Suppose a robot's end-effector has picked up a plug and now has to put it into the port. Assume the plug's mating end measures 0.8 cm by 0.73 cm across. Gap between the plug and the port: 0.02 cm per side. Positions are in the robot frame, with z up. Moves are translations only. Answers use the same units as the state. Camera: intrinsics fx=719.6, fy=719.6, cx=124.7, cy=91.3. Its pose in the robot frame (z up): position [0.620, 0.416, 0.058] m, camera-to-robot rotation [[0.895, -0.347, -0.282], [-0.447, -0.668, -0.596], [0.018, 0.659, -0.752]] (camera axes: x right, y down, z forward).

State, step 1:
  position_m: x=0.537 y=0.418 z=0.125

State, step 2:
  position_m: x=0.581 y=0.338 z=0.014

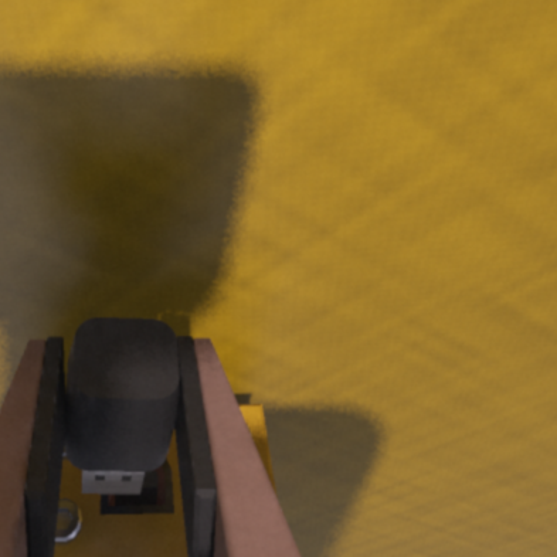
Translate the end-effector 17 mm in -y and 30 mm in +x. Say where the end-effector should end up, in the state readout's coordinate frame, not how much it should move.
x=0.611 y=0.321 z=0.014

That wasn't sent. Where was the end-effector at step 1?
x=0.537 y=0.418 z=0.125

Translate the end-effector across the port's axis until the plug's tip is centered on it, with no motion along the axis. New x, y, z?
x=0.584 y=0.336 z=0.013
